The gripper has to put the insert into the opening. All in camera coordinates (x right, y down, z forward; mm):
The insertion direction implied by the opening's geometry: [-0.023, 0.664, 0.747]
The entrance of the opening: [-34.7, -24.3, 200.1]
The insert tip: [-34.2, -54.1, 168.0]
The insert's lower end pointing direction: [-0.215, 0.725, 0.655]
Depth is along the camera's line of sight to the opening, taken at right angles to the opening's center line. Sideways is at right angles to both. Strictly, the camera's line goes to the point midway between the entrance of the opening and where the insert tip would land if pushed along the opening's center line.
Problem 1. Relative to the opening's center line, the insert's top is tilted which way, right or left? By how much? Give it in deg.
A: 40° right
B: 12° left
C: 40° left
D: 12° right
D
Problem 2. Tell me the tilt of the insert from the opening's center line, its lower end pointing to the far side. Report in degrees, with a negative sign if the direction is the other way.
-4
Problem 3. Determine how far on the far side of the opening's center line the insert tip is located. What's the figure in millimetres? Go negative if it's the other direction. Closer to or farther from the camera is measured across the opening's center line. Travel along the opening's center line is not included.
1.0
